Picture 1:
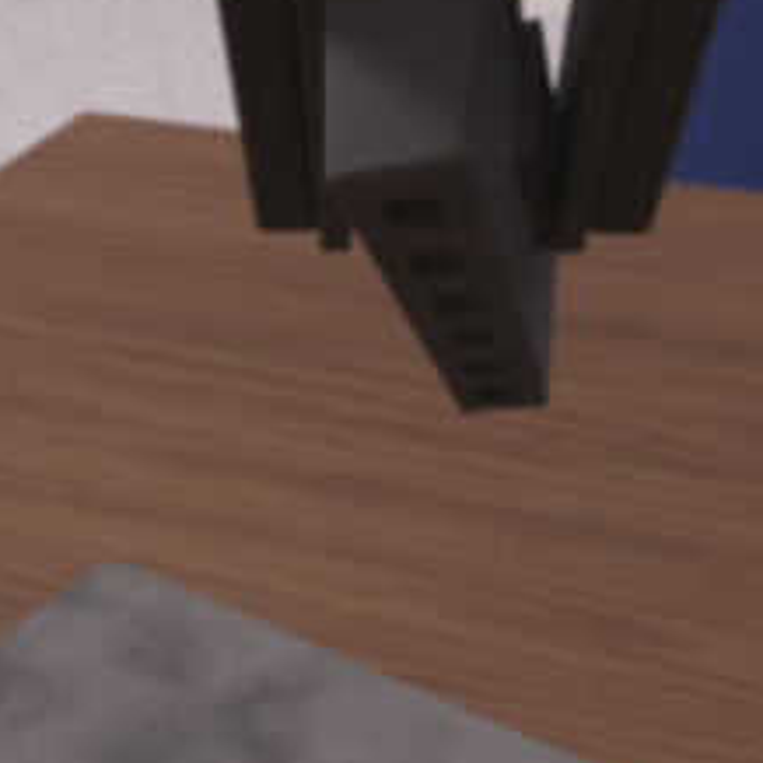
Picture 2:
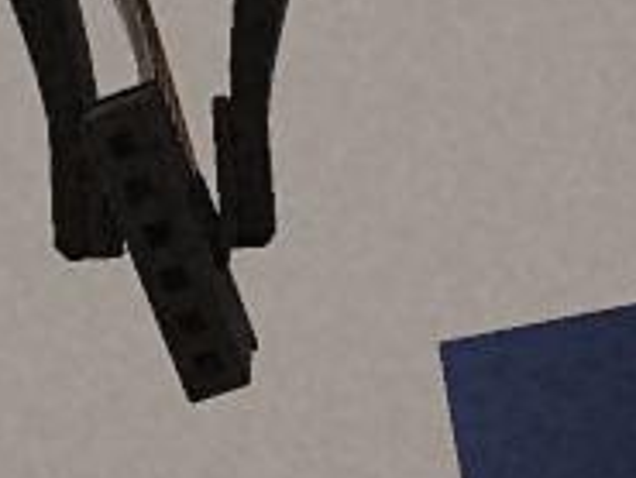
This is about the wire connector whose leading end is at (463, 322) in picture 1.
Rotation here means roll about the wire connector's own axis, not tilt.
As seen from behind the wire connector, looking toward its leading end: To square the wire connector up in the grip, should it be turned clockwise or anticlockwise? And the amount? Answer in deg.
anticlockwise, 14.9°
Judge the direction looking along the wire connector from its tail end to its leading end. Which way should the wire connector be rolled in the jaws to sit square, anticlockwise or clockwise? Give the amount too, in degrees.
anticlockwise, 14.9°
